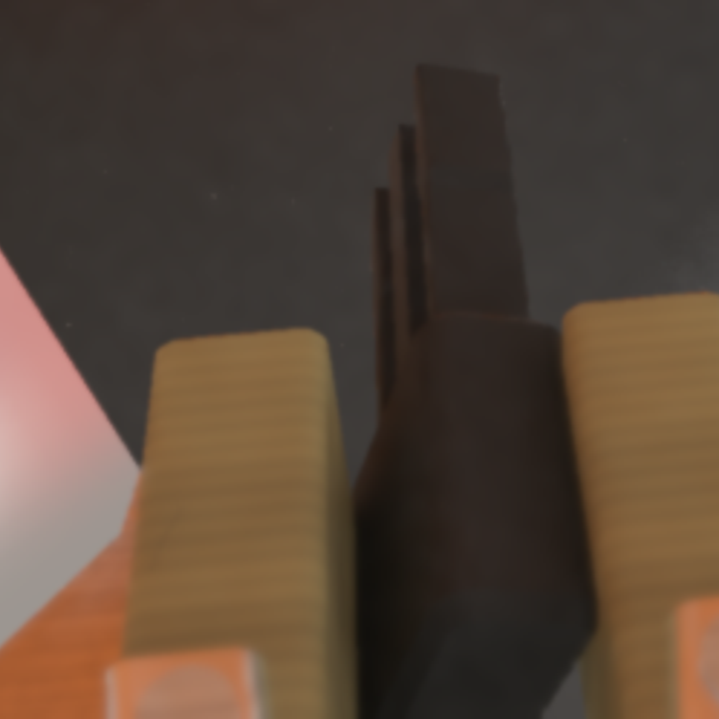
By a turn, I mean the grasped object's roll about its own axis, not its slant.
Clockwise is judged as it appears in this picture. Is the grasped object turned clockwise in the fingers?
yes
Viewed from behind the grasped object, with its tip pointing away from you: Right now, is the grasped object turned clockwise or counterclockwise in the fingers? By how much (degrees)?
17.8° clockwise
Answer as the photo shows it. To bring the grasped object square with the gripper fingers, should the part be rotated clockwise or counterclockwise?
counterclockwise
